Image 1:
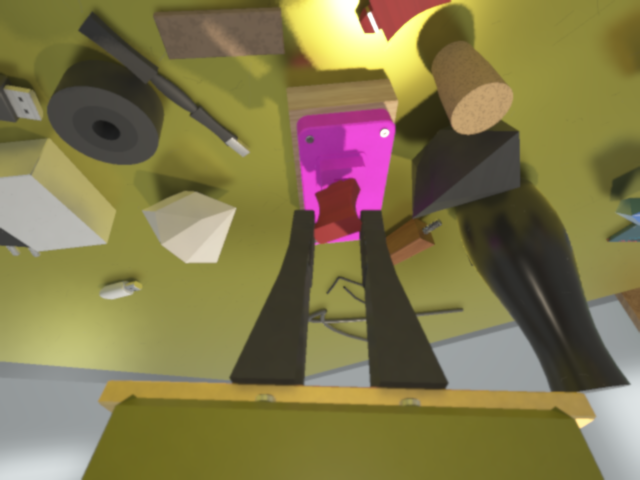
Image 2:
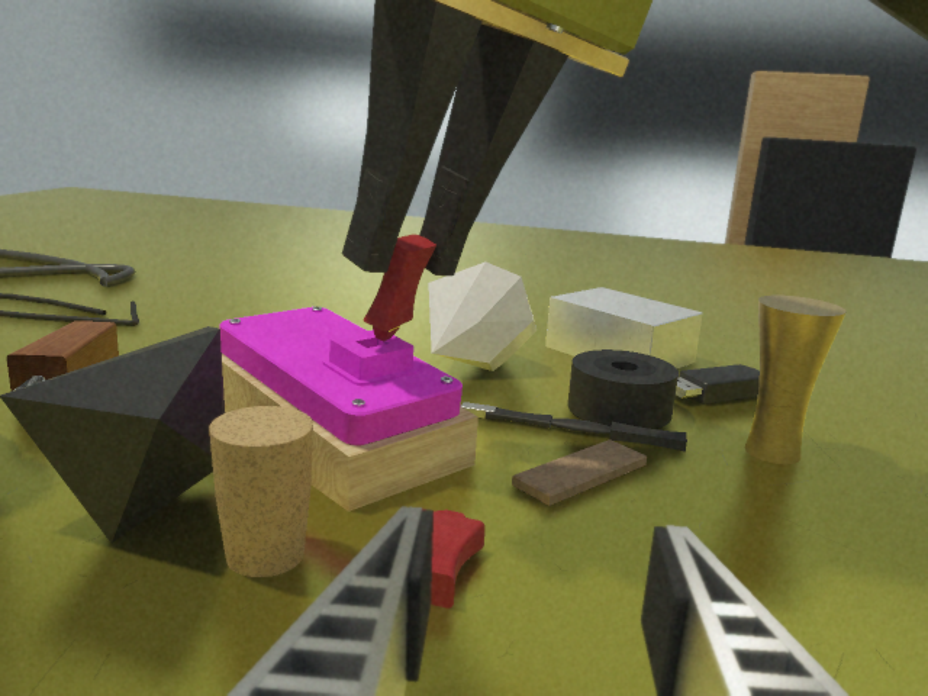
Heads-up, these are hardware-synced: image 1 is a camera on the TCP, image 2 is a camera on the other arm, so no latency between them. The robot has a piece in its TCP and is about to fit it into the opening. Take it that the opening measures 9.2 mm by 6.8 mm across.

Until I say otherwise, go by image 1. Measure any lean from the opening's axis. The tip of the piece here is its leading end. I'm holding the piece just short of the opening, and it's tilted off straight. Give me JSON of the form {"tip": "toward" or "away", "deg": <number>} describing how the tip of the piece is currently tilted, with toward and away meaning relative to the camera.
{"tip": "away", "deg": 10.7}
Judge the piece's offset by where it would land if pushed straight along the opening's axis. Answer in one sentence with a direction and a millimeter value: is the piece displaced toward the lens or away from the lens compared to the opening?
It is displaced 1.8 mm toward the lens.
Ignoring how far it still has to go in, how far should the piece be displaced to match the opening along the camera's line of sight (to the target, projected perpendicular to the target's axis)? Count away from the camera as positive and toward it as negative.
+1.8 mm
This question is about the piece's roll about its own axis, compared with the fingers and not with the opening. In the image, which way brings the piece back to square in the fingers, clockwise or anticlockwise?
clockwise
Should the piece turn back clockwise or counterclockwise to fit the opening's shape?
clockwise
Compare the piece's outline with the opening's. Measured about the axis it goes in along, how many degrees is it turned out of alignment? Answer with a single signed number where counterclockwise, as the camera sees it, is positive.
+25.4 degrees
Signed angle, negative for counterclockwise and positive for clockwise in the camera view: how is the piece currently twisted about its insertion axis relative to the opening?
-25.4°
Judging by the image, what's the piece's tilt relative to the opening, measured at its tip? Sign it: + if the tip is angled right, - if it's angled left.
6.7°
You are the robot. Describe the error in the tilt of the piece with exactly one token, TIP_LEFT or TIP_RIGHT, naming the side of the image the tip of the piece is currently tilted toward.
TIP_RIGHT
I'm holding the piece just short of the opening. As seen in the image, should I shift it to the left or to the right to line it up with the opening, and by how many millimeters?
To the right, 2.9 mm
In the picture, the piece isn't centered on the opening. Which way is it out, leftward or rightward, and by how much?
Leftward, 2.9 mm
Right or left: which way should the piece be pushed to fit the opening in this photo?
It should be pushed to the right.
